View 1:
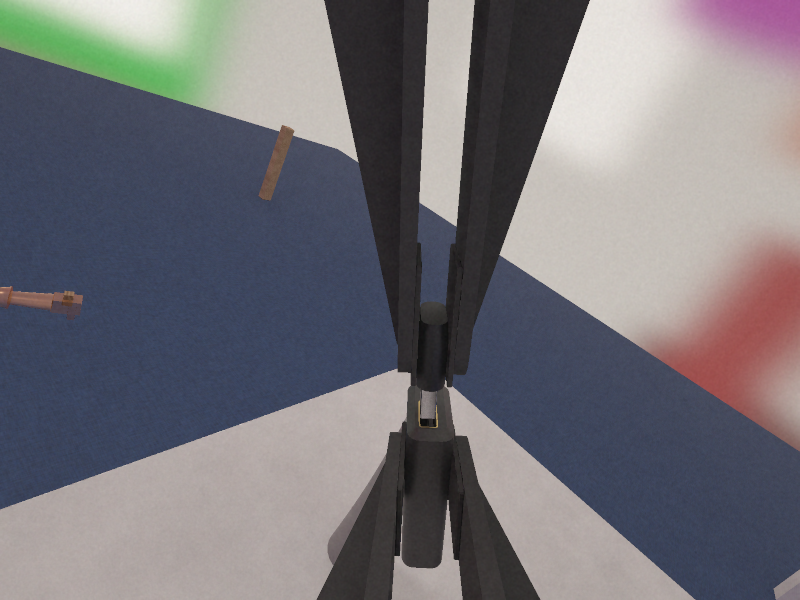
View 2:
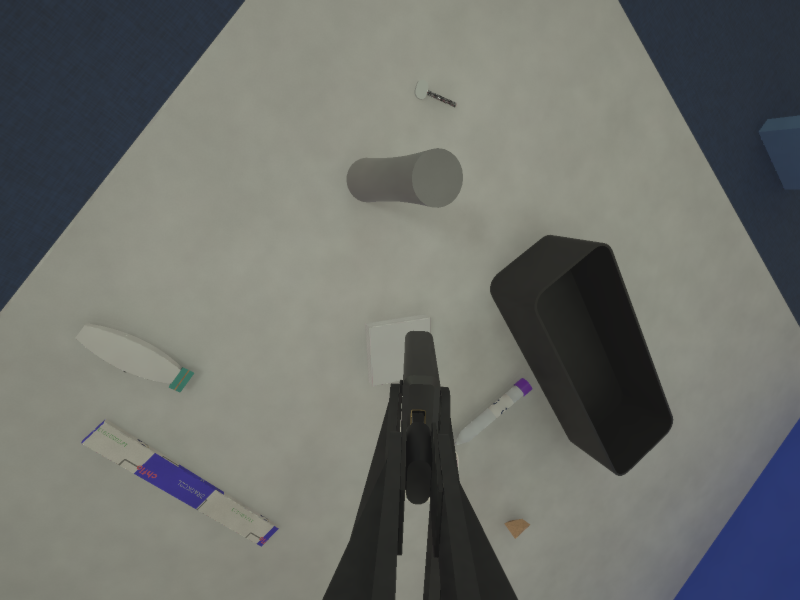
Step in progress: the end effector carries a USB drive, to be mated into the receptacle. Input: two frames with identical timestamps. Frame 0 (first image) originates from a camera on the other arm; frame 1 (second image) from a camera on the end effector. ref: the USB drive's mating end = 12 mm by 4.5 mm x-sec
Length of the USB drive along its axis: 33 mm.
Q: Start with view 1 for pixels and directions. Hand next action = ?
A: It's lined up and straight, so slide it straight in.
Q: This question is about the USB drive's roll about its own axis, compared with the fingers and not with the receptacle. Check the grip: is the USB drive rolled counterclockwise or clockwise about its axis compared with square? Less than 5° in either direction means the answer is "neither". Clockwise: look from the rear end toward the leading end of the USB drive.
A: neither
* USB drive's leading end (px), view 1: (427, 406)
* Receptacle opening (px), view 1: (427, 413)
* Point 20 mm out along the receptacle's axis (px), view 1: (431, 359)
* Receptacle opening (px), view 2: (417, 425)
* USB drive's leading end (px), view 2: (417, 426)
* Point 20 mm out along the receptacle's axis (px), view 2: (418, 454)
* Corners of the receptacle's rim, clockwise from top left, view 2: (412, 410), (425, 410), (423, 439), (410, 439)
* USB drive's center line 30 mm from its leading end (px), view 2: (418, 476)
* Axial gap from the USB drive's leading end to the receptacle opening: 2.3 mm
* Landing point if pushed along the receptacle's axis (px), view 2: (417, 423)
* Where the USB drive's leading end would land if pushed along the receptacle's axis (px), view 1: (426, 412)
